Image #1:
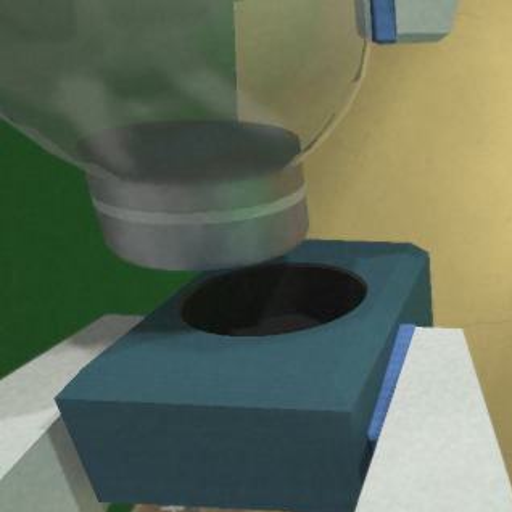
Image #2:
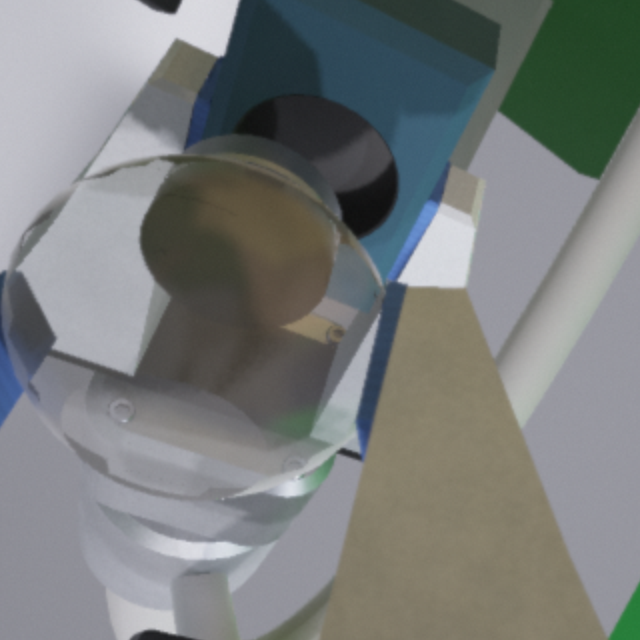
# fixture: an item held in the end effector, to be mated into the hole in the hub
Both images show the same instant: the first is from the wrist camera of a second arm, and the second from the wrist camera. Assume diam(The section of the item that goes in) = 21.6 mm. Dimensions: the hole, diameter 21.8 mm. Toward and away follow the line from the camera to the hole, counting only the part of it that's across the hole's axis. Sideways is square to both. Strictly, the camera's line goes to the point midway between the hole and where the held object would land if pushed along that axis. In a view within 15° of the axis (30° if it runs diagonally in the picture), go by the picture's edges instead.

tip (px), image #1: (213, 236)
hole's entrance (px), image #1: (275, 295)
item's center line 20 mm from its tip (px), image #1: (174, 41)
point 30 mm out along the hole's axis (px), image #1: (221, 19)
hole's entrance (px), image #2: (314, 174)
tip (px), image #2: (256, 207)
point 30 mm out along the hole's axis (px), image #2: (254, 326)
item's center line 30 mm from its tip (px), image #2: (190, 383)
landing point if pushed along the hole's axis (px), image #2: (272, 173)
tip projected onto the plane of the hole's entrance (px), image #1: (228, 301)
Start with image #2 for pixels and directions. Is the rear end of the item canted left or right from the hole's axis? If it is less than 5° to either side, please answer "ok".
ok
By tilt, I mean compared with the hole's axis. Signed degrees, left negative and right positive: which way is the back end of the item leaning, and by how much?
+2°
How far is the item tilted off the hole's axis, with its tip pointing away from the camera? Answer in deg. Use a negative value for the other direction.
0
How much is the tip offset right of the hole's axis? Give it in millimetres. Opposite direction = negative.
-4.8
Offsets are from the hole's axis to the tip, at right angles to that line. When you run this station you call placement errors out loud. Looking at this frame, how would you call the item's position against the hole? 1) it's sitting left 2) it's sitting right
1
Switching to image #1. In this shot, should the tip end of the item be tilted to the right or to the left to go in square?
It should be tilted to the right.
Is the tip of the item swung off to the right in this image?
No.
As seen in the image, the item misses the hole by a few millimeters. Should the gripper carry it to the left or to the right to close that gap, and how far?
To the right, 5.5 mm
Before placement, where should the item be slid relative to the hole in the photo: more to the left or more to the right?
It should be slid more to the right.
